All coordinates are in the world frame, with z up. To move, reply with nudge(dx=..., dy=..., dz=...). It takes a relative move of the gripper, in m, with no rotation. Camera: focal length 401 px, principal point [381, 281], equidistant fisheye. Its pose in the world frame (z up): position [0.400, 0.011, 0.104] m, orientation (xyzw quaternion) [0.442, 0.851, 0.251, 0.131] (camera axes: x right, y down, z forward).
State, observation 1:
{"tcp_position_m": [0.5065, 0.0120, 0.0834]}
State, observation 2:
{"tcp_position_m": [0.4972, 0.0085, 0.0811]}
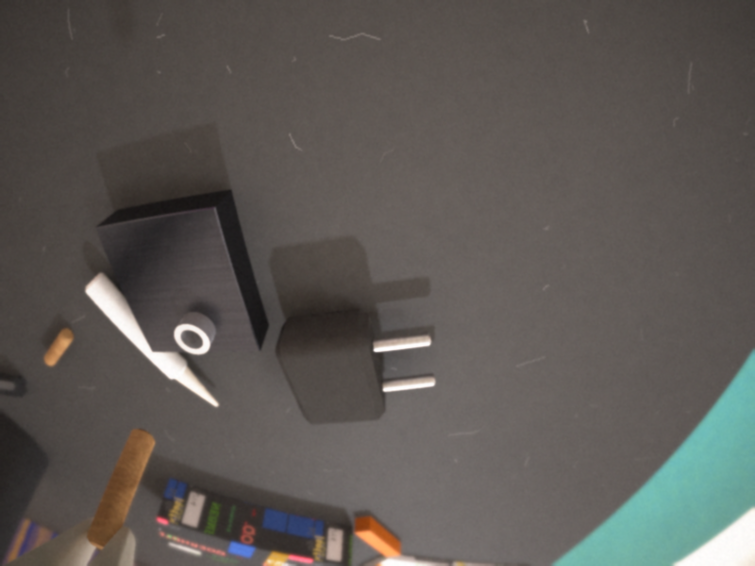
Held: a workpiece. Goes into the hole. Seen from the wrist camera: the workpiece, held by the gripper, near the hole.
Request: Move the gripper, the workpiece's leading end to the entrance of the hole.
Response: nudge(dx=0.0003, dy=0.0002, dz=-0.0366)
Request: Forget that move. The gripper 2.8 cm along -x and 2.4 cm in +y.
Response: nudge(dx=-0.0280, dy=0.0240, dz=0.0000)
